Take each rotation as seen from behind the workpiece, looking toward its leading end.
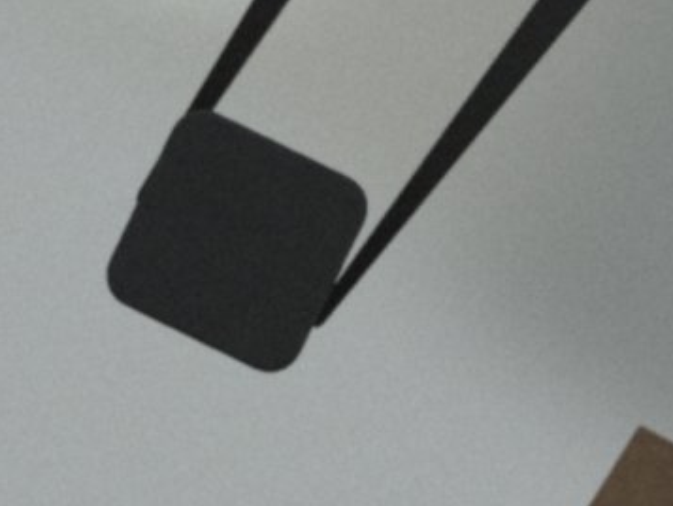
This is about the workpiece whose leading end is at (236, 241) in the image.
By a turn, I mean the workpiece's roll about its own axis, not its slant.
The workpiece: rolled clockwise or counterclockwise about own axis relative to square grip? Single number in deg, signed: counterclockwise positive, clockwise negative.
-9
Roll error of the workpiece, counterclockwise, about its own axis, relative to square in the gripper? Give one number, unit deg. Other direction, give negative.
-9
